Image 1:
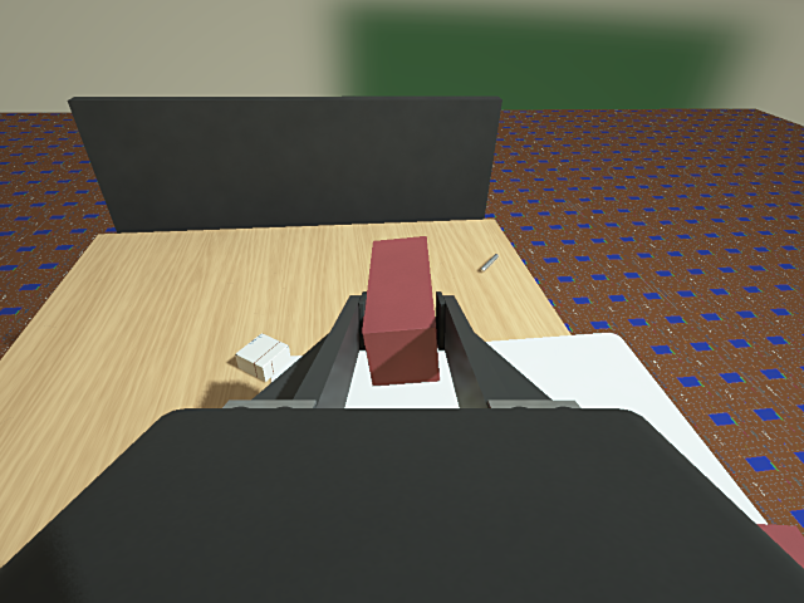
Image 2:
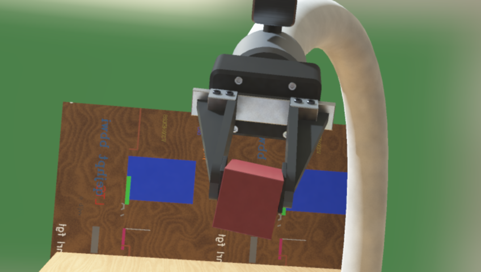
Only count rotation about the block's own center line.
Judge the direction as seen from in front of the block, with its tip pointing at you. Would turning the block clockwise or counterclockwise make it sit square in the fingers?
counterclockwise

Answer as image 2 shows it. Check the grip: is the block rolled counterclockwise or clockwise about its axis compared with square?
clockwise

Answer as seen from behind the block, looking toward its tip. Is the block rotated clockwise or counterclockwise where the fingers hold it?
counterclockwise
